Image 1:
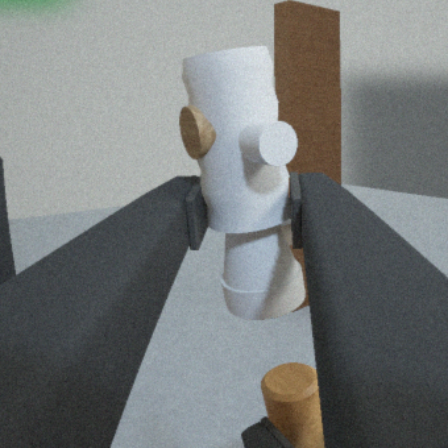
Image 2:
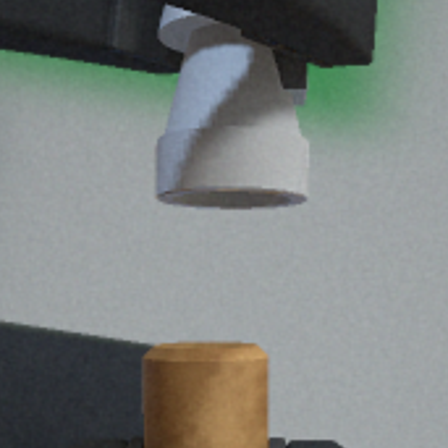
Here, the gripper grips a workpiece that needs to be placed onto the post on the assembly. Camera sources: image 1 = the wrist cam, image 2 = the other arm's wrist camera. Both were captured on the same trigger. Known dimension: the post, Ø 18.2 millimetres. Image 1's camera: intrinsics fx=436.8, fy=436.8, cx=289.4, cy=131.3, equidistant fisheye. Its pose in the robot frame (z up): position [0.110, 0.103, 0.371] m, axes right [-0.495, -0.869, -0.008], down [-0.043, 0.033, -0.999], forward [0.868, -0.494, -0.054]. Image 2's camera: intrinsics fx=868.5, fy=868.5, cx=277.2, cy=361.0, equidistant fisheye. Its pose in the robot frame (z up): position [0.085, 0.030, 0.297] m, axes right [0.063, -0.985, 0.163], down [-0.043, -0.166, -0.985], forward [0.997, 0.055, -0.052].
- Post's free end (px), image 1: (289, 377)
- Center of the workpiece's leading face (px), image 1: (265, 299)
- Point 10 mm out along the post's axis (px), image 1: (285, 353)
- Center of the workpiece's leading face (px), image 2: (231, 199)
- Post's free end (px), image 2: (205, 345)
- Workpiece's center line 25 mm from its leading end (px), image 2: (234, 48)
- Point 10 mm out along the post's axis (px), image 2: (205, 275)
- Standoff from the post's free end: 22 mm
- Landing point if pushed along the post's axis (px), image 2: (232, 339)
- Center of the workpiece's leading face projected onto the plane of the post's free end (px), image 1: (276, 354)

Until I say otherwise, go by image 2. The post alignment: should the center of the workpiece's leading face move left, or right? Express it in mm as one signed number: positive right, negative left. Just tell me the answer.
-4

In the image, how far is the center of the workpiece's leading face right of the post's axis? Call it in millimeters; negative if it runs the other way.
+4

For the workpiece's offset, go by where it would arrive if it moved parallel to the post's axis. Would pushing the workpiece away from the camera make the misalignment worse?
Yes

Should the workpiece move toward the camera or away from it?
toward

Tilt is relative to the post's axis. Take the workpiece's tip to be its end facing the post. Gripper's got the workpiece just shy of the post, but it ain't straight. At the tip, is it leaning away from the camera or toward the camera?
Toward

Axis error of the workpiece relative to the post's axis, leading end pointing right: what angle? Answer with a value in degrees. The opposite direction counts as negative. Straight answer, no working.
-1

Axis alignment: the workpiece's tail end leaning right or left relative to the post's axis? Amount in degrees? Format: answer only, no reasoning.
Right, 1°

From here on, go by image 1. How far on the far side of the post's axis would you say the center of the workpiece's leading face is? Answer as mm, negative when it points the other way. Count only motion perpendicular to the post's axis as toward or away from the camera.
+13

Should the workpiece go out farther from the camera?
No
